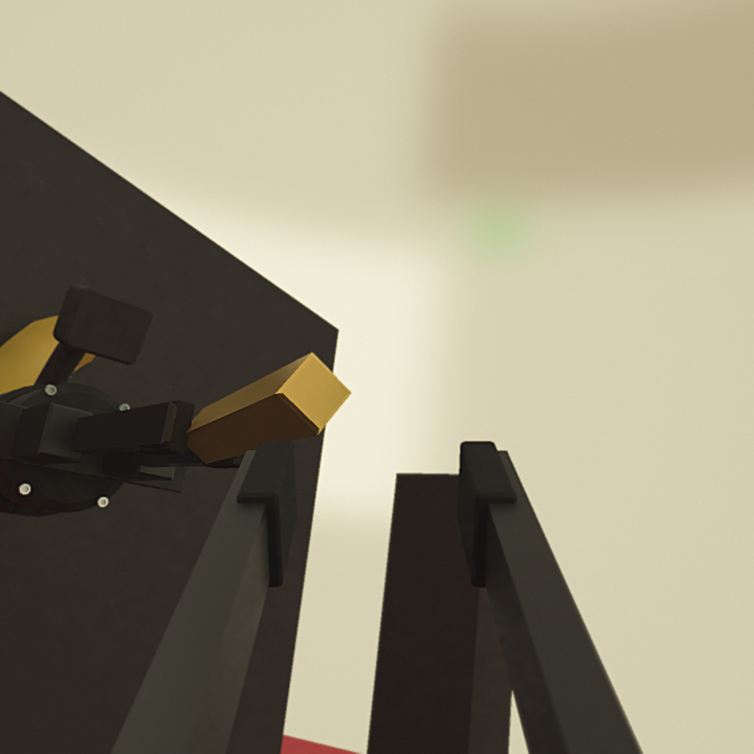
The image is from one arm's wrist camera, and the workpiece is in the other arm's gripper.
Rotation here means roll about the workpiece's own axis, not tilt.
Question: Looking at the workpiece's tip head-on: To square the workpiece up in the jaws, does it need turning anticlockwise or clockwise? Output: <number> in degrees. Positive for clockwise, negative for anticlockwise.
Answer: -31

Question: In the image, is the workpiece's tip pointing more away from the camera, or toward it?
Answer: Toward
